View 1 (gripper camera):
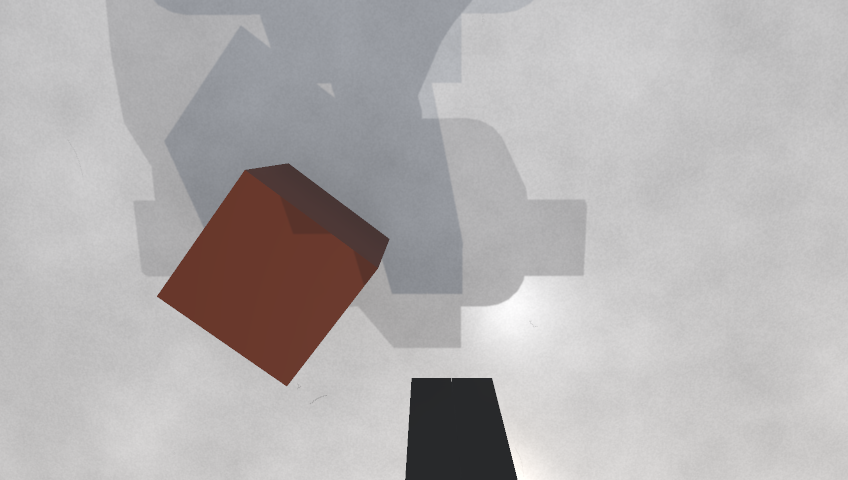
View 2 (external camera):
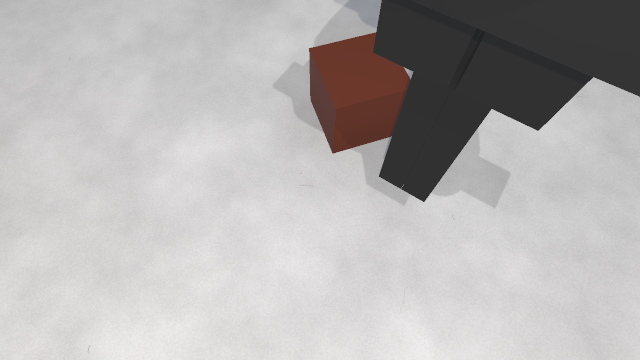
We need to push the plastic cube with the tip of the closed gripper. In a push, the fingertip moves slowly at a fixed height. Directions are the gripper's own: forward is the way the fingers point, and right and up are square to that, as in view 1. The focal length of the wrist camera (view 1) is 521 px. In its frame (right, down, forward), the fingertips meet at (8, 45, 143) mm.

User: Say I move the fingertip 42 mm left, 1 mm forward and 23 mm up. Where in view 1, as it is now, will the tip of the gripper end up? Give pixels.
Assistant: (295, 322)

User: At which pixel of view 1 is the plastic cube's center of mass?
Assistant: (287, 264)

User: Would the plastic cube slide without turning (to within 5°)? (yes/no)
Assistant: no

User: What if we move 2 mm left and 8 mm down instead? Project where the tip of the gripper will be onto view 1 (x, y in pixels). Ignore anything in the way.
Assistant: (443, 429)

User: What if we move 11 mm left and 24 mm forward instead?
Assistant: (413, 362)
